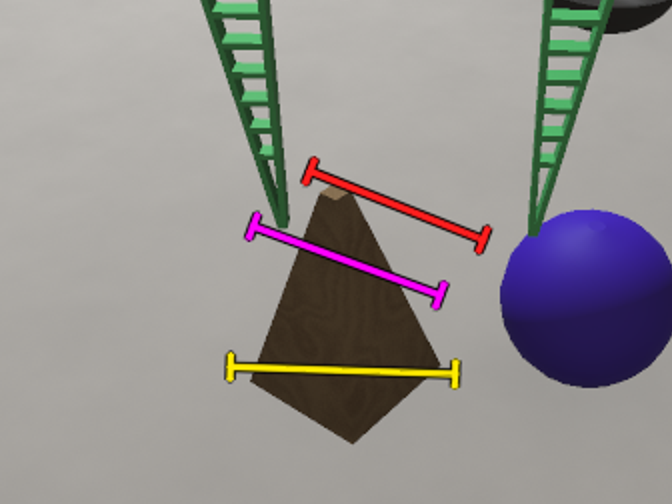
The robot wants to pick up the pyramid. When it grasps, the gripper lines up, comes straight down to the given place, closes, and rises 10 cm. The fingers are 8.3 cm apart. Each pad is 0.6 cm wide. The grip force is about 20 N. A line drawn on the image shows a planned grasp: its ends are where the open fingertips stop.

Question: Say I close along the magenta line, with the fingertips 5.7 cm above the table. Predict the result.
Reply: It's held firmly, and lifts cleanly.
